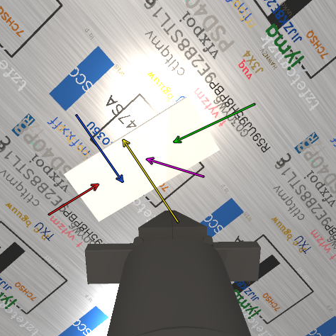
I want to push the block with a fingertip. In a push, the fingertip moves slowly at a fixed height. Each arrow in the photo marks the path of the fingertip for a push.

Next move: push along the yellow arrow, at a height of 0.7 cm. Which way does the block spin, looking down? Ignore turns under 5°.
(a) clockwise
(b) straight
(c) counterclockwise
a
